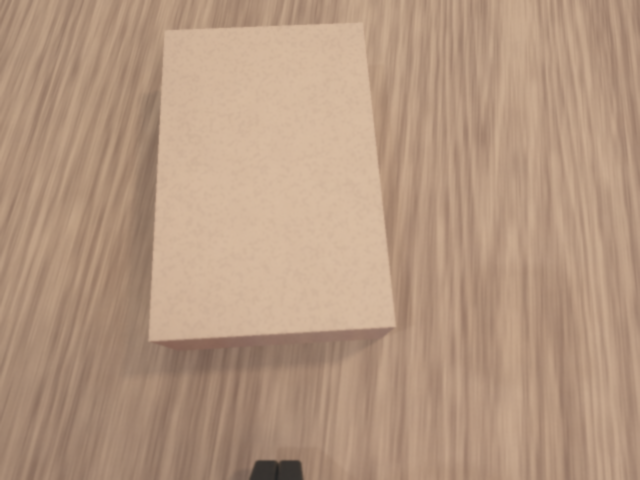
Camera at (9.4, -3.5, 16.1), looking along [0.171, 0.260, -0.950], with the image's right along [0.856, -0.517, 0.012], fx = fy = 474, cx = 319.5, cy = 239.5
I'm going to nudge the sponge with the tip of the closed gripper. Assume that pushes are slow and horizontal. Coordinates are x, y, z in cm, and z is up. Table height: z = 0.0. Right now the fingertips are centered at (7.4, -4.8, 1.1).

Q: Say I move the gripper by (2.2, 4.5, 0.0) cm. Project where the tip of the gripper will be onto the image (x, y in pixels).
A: (267, 301)

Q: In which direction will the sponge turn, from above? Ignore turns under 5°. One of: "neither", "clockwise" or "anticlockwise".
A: neither
